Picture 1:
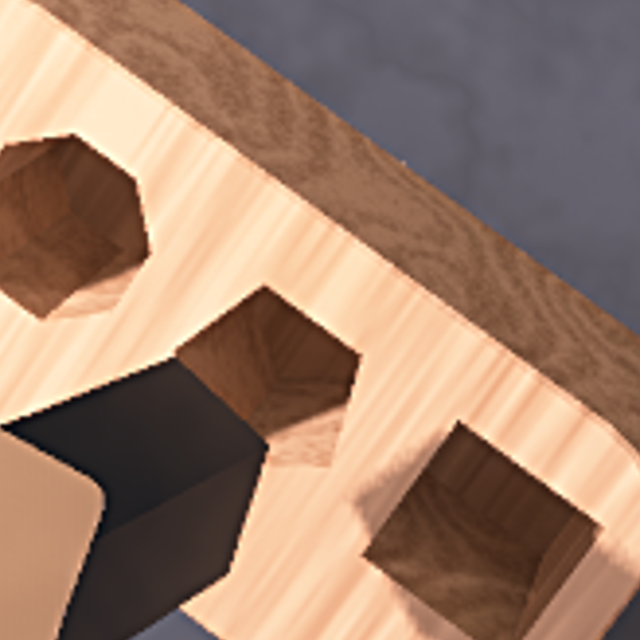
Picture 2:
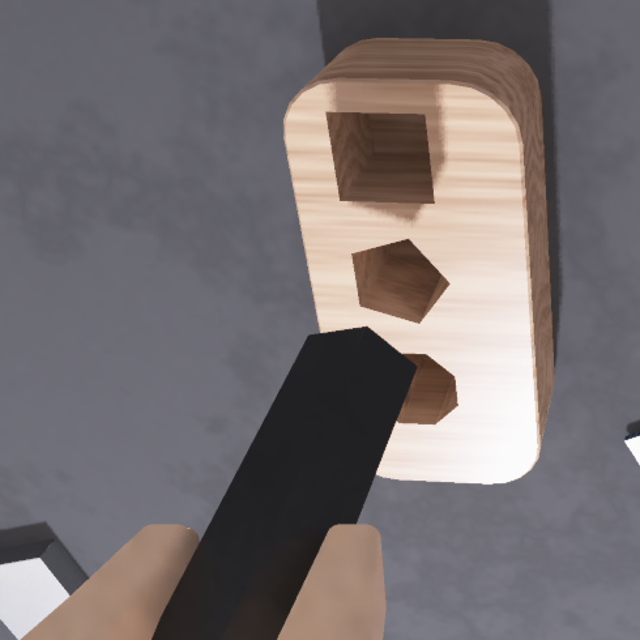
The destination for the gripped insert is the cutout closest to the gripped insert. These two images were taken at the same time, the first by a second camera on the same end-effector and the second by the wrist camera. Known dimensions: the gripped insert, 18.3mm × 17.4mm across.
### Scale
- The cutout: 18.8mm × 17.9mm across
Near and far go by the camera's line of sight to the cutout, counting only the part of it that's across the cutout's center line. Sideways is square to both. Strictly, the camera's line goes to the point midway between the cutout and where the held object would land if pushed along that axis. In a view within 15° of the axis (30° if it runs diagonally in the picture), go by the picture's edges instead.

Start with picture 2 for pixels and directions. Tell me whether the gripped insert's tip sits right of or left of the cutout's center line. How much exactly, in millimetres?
0.8 mm right
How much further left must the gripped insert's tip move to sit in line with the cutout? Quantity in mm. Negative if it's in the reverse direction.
0.8
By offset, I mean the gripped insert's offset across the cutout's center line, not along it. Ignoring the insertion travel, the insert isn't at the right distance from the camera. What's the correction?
Bring it closer to the camera.
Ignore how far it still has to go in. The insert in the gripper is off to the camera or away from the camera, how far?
Away from the camera, 1.7 mm.
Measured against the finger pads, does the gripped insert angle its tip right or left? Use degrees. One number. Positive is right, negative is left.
7.6
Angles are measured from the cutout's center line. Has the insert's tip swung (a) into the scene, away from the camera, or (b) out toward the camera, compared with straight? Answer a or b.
b
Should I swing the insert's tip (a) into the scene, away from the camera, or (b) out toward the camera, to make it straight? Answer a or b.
a
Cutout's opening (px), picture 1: x=268, y=384
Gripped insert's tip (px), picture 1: x=171, y=472
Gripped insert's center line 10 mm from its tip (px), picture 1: x=107, y=505
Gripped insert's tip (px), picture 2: x=361, y=361
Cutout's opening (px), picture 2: x=397, y=281
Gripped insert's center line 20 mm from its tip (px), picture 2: x=313, y=467
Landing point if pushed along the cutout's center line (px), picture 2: x=398, y=290
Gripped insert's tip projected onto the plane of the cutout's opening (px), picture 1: x=253, y=371
